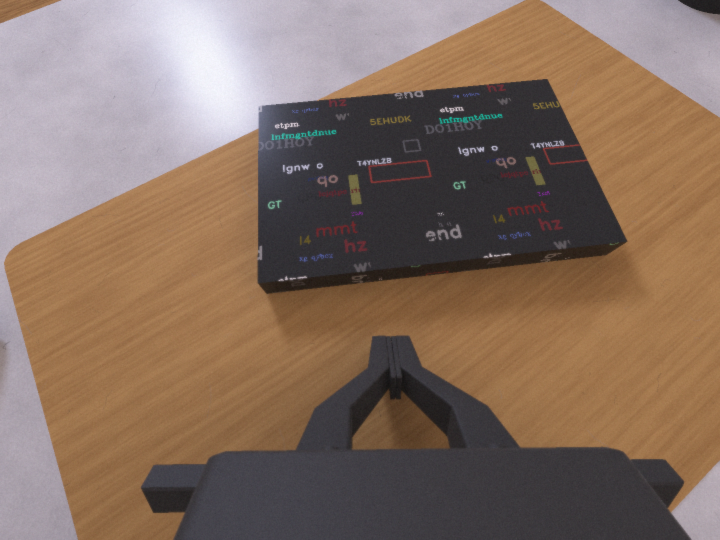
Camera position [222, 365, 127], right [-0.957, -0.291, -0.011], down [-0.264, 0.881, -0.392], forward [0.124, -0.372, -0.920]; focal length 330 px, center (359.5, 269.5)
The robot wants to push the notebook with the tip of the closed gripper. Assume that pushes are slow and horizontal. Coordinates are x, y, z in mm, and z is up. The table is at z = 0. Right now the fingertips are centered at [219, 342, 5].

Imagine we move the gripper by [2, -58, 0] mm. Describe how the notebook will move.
It slides along with almost no turn.

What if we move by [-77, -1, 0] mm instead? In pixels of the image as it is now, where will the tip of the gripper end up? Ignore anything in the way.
[612, 410]

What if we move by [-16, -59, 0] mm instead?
[461, 222]
